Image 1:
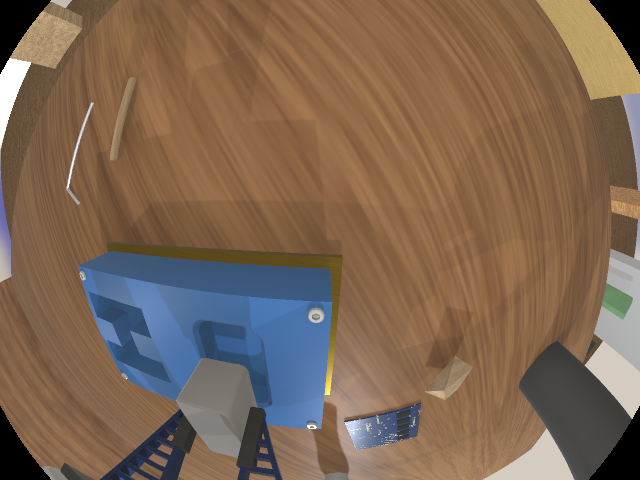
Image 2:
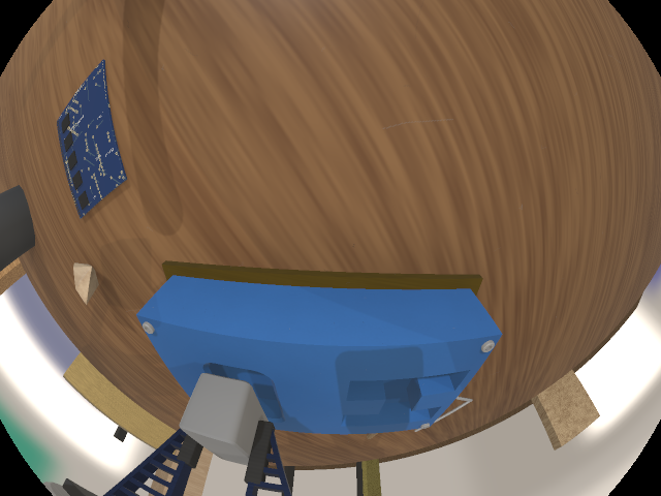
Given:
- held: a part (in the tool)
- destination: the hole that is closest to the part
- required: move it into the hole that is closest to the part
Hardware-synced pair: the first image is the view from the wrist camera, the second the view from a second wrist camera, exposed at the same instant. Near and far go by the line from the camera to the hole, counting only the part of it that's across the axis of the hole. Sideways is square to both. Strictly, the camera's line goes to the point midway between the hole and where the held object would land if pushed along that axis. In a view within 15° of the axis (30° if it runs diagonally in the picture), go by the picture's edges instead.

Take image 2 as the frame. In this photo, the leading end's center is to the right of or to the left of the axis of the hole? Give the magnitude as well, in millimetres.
3 mm left
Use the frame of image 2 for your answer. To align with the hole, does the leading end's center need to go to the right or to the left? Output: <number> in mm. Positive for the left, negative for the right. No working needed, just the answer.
-3
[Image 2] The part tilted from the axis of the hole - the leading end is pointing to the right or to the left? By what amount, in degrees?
0 degrees
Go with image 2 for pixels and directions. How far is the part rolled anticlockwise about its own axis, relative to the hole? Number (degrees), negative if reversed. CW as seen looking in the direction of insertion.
+1
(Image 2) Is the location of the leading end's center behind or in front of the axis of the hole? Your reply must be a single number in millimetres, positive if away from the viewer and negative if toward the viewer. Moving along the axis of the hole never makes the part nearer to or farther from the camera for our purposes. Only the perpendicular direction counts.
-9
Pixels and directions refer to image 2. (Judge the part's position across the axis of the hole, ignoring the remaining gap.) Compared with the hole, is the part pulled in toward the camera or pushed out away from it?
Pulled in
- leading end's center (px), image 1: x=233, y=393
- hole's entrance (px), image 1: x=234, y=371
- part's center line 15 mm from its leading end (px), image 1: x=224, y=417
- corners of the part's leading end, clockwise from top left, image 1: x=202, y=357, x=245, y=365, x=260, y=420, x=225, y=413
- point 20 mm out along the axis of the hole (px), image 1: x=220, y=403
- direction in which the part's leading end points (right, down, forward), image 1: [0.01, -0.24, 0.97]
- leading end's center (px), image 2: x=239, y=403
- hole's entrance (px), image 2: x=247, y=399
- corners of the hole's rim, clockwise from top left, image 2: x=202, y=362, x=267, y=374, x=283, y=422, x=235, y=414
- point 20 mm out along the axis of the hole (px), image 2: x=238, y=434
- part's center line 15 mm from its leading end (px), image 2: x=231, y=431
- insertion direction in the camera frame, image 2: [0.02, -0.44, 0.90]
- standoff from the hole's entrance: 7 mm
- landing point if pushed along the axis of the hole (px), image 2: x=243, y=390
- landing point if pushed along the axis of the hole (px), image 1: x=237, y=383
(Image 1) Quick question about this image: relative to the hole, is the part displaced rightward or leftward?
It's displaced rightward.
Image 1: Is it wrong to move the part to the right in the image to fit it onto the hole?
Yes
